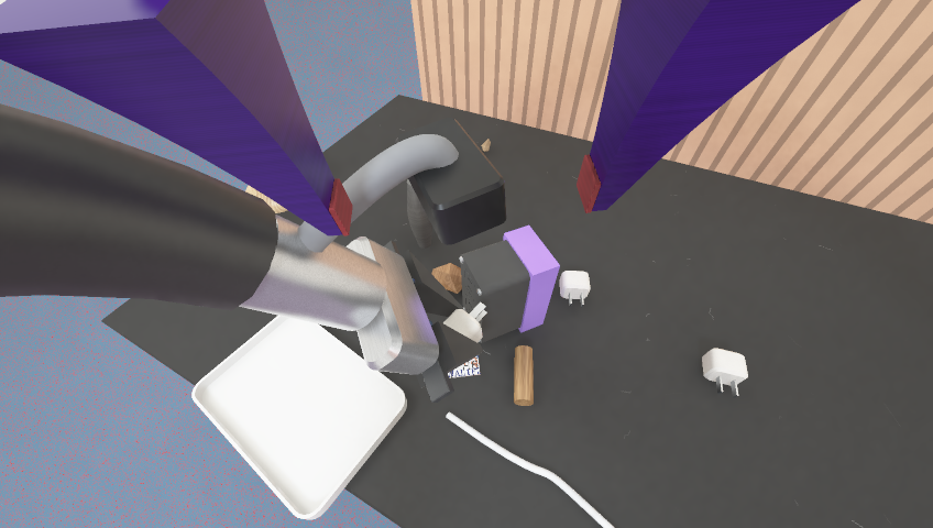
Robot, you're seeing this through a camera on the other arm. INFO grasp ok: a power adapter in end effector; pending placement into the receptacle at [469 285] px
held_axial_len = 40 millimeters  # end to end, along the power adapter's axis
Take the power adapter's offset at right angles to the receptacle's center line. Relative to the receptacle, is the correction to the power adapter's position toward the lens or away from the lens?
Away from the lens

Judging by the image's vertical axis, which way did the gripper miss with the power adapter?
Down

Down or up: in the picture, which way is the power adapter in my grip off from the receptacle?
down

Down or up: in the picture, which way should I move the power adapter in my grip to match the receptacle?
up

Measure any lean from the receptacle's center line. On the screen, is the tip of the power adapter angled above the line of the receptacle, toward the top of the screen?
Yes

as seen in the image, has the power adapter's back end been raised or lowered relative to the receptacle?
it's been lowered.
